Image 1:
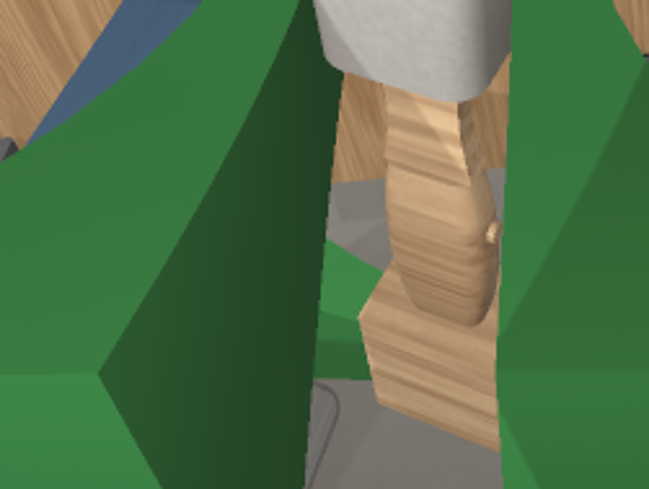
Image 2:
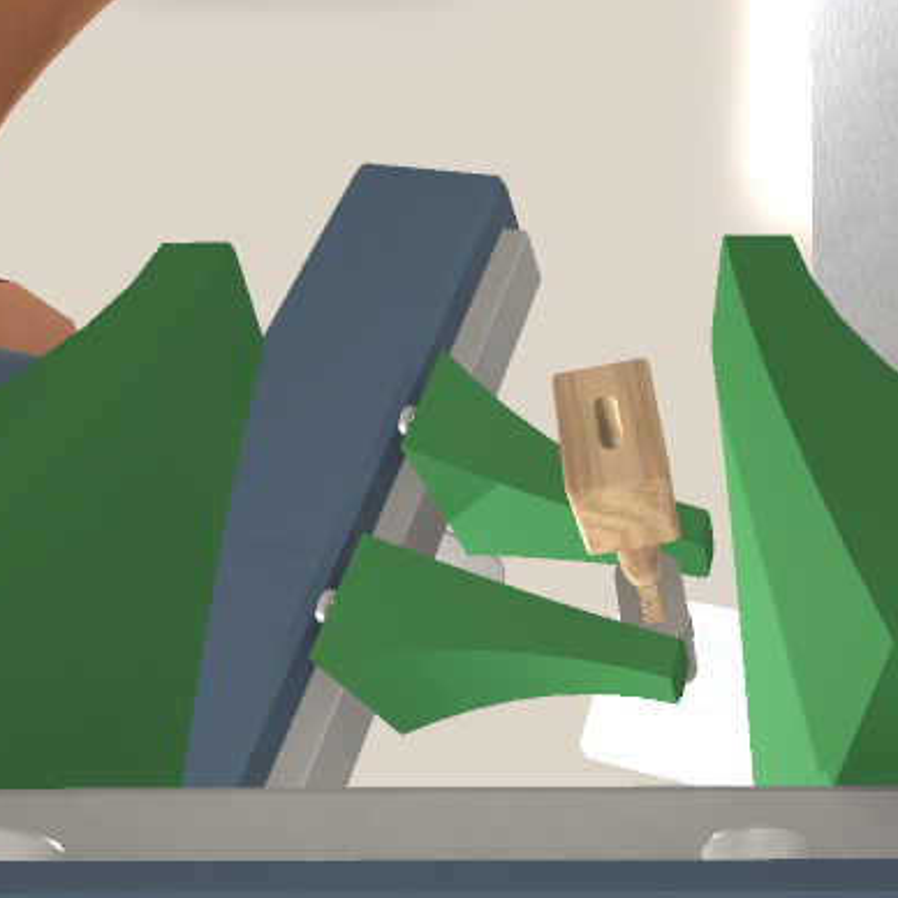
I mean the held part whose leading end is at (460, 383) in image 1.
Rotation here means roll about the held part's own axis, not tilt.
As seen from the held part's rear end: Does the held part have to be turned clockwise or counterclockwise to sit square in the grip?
Counterclockwise
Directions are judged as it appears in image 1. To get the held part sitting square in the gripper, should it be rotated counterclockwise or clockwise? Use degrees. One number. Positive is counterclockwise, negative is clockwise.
23
